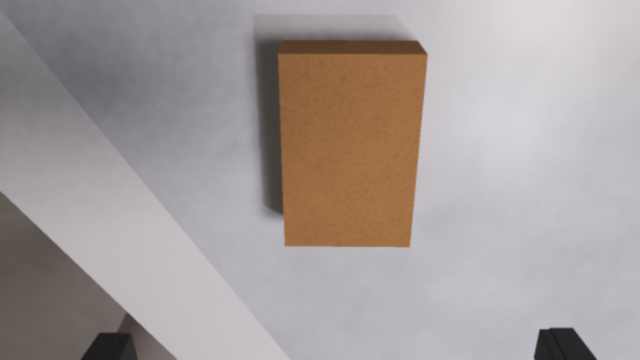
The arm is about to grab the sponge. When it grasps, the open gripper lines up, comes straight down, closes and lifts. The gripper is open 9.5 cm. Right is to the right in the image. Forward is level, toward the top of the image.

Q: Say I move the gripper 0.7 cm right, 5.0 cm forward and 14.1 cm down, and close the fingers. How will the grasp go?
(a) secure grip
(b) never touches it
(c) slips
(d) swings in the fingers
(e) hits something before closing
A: b

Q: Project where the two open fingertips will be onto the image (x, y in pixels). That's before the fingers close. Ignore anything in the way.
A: (239, 22) and (459, 16)

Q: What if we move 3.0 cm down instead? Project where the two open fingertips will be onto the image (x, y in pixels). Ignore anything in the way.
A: (169, 270) and (498, 266)

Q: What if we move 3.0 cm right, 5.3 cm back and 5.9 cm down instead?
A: (285, 339) and (534, 336)
